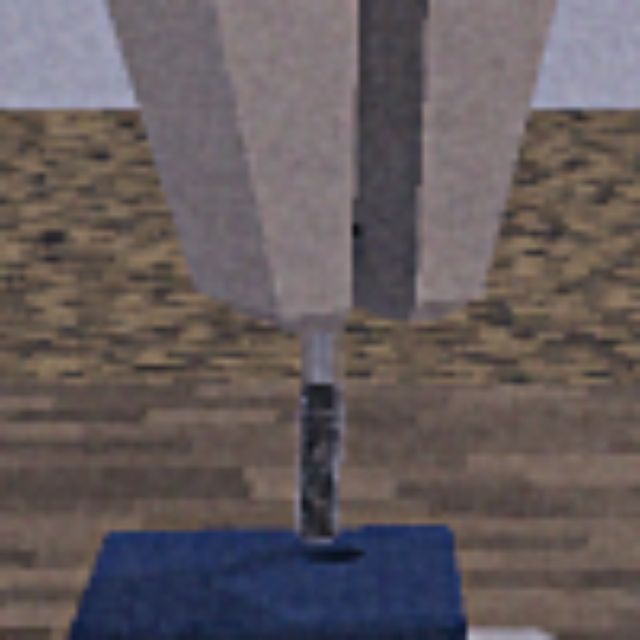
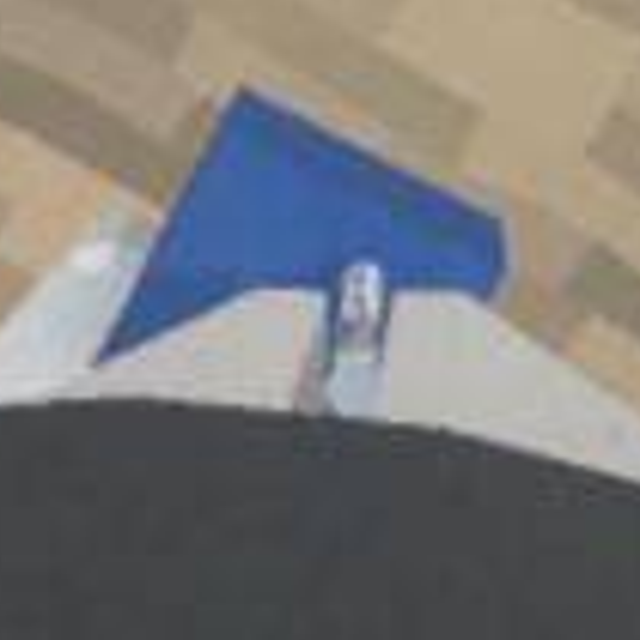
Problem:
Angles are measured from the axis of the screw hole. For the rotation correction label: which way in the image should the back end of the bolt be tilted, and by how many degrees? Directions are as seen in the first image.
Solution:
Left, 3°
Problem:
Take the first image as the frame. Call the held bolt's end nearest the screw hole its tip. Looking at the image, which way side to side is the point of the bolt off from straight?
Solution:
Left
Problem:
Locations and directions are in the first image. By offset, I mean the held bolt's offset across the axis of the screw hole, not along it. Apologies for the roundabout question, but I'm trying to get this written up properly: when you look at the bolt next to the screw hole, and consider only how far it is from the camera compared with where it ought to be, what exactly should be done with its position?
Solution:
Move it closer to the camera
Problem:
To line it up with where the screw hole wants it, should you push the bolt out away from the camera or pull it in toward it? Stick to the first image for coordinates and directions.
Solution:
Pull in
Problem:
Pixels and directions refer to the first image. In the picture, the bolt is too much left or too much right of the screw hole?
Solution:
Too much left
